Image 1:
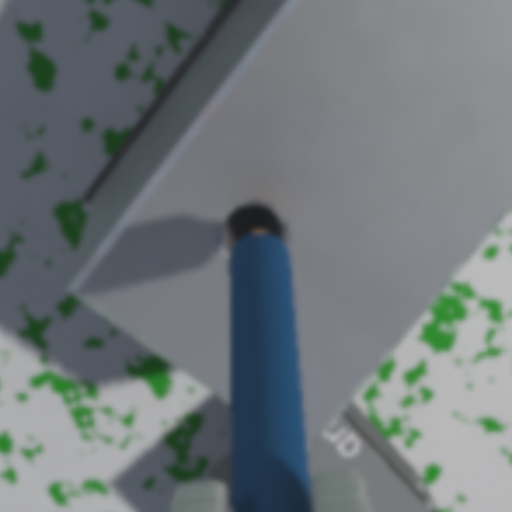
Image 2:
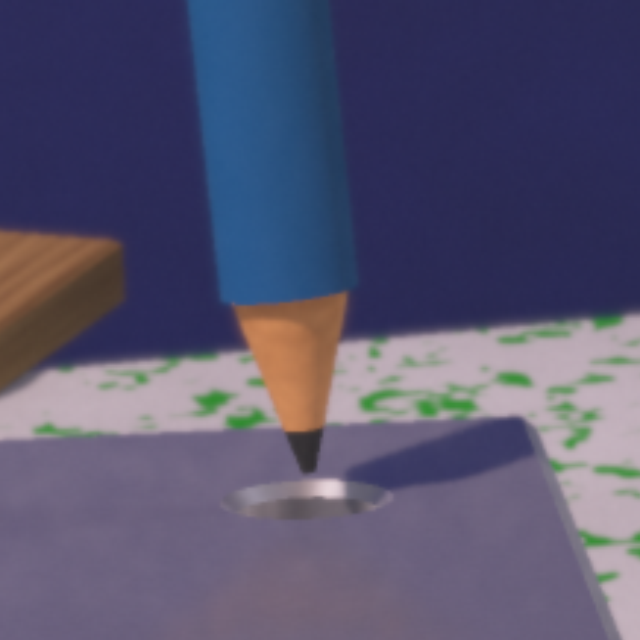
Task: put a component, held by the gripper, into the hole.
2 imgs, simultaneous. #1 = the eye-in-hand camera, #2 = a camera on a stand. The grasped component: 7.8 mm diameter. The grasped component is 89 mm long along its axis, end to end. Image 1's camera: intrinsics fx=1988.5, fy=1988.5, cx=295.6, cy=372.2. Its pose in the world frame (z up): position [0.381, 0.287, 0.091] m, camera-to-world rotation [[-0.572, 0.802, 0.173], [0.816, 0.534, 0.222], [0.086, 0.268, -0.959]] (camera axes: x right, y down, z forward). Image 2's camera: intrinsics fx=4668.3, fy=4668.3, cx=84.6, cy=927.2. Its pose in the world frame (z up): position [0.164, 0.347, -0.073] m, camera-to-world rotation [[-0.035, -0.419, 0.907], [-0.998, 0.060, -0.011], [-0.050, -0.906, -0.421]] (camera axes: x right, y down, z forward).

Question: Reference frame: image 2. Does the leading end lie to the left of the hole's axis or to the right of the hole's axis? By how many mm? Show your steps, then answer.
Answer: Leading end at (308, 472), hole at (306, 499)
Gap along the axis ≈ 1.9 mm
Pushed straight in, it lands at (309, 504)
Its miss has a component of 3.6 px right
Scale that way ≈ 17.64 px/mm
Offset = 3.6 / 17.64 = 0.2 mm
Answer: right, 0.2 mm
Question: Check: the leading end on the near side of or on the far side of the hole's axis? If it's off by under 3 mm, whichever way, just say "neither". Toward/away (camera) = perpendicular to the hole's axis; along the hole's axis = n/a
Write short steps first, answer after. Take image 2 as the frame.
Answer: Image 2: leading end at (308, 472), hole at (306, 499)
Image 1: leading end at (258, 230), hole at (252, 235)
Let g be the gap along the axis, d the offset away from image 2's camera, and s the offset to the right in image 2
s ≈ 0.2 mm
In image 2 it looks 1.5 mm out along the axis: 0.97 g + 0.22 d = 1.5
In image 1 it looks -0.6 mm out along the axis: 0.29 g + 0.76 d - 0.58 s = -0.6
Solving: g = 1.9 mm, d = -1.3 mm
Answer: neither
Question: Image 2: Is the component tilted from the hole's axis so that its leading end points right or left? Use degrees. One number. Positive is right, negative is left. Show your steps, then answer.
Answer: Leading end at (308, 472)
20 mm back along its center line: (270, 116)
If it were straight, that would be at (296, 117)
The difference has a component of 25.9 px left
At about 18.11 px/mm, that's 25.9 / 18.11 = 1.4 mm
Its tail end leans asin(1.4 / 20) = 4° that way, so its leading end points right
Answer: 4
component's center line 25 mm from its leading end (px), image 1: (262, 310)
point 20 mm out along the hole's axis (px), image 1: (251, 284)
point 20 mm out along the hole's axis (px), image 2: (293, 147)
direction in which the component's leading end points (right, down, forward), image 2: [0.12, 0.96, 0.25]
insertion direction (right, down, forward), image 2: [0.05, 0.95, 0.31]
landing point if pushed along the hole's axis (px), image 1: (258, 226)
